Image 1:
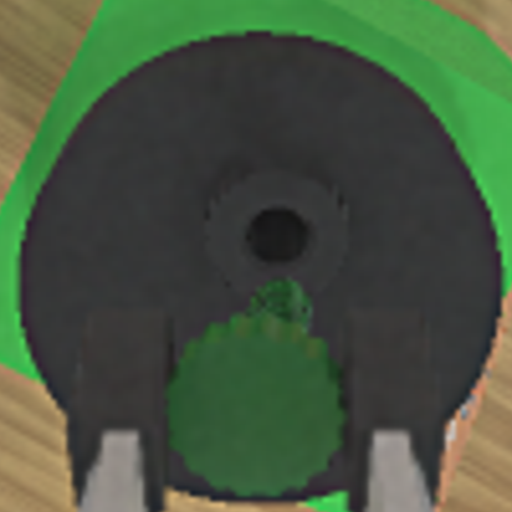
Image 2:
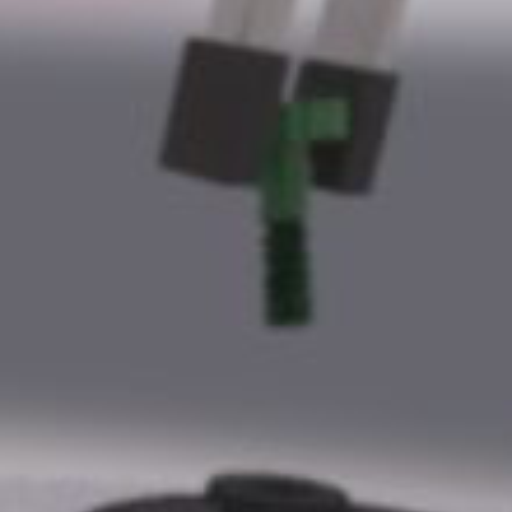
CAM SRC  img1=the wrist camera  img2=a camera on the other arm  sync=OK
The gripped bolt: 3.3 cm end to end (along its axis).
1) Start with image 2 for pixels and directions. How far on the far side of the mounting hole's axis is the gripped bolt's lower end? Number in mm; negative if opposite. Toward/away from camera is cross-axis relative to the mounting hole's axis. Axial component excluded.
+0.4

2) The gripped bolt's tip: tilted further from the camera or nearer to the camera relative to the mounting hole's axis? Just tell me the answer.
further
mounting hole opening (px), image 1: (277, 239)
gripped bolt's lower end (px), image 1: (281, 305)
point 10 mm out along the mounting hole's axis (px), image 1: (279, 264)
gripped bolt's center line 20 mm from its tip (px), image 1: (266, 366)
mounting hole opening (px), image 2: (278, 486)
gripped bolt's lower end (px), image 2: (289, 324)
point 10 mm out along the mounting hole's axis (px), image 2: (283, 423)
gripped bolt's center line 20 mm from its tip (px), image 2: (283, 194)
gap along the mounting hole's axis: 25.2 mm
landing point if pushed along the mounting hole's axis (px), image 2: (274, 485)
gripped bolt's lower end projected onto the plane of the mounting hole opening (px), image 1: (278, 235)
